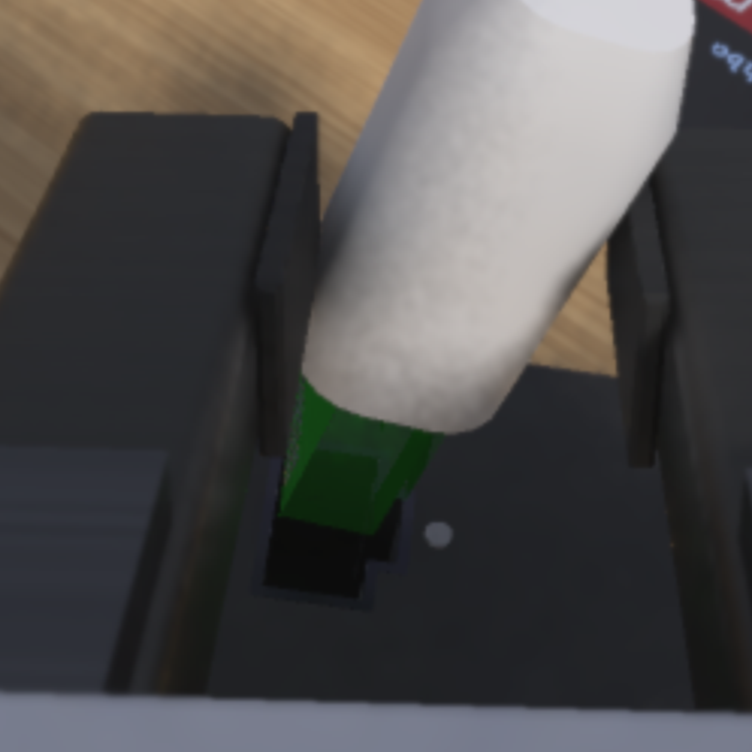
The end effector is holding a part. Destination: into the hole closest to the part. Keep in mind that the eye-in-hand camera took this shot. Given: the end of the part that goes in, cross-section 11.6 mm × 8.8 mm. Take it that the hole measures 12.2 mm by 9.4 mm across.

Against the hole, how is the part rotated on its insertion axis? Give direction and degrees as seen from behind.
Anticlockwise 2°
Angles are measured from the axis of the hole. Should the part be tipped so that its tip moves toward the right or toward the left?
Its tip should move toward the right.
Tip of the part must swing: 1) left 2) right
2
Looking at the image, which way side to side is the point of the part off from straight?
Left
